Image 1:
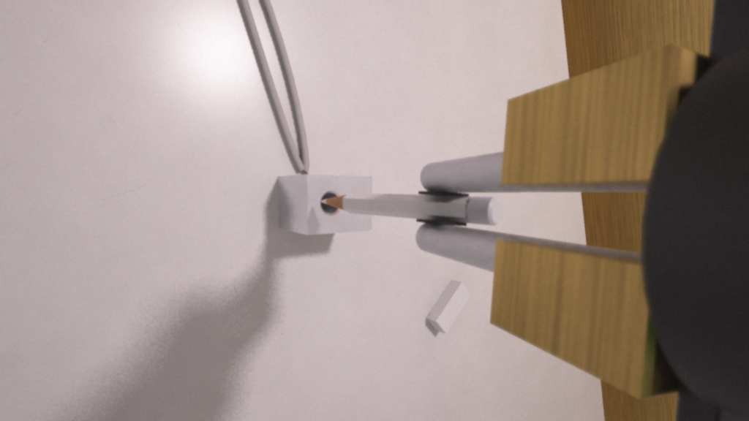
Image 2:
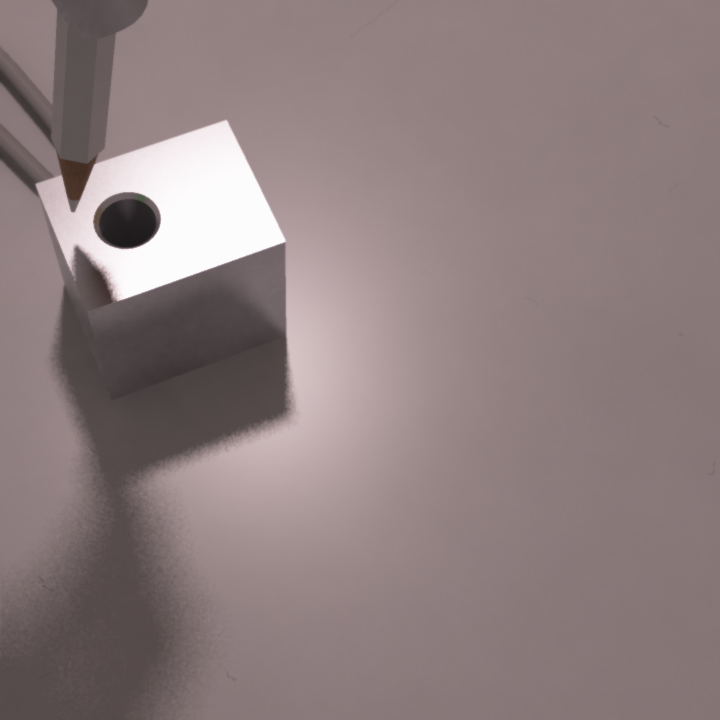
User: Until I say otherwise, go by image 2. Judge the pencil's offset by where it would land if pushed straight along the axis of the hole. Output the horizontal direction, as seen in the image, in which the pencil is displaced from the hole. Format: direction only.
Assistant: left

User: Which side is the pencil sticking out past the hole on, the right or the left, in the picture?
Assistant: left

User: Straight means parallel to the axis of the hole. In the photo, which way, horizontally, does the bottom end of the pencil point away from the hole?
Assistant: Left

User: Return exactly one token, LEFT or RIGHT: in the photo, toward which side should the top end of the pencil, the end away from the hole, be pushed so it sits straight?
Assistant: LEFT
